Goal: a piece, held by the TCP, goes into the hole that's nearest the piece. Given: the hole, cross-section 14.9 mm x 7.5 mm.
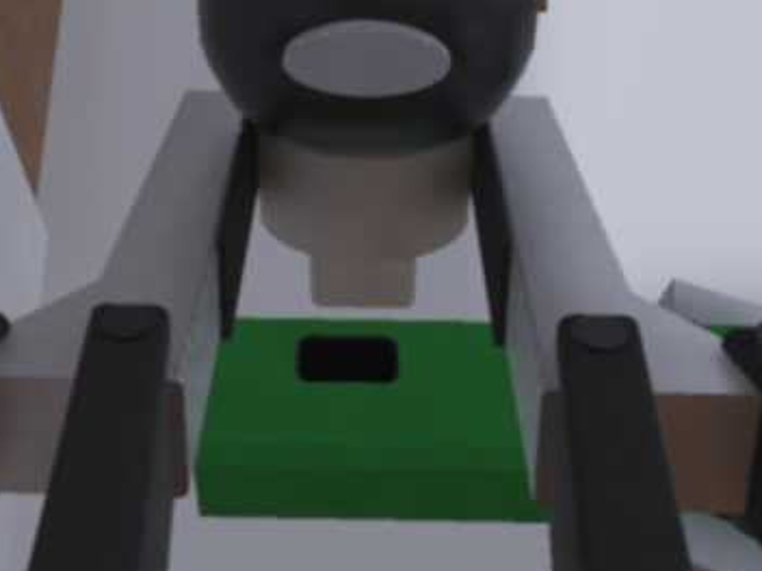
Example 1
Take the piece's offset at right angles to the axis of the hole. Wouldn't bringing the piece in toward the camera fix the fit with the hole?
No
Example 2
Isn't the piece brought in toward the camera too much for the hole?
Yes
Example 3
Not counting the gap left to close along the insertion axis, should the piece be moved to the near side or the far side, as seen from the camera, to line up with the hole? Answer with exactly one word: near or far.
far
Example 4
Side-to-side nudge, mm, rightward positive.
-2.1 mm
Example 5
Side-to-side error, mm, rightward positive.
2.1 mm
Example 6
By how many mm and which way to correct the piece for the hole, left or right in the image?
2.1 mm left
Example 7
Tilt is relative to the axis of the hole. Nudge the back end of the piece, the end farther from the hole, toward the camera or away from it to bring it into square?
Toward the camera
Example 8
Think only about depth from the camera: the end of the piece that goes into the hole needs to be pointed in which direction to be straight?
Away from the camera
